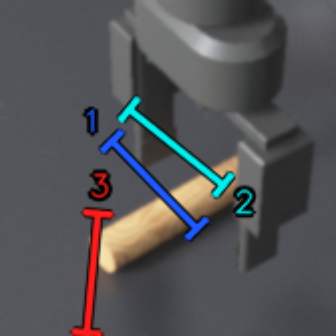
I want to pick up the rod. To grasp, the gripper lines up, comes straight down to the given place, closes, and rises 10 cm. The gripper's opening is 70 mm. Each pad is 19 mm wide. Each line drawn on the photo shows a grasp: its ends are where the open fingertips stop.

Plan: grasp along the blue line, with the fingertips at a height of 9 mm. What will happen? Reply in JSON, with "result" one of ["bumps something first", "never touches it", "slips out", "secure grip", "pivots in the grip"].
{"result": "secure grip"}
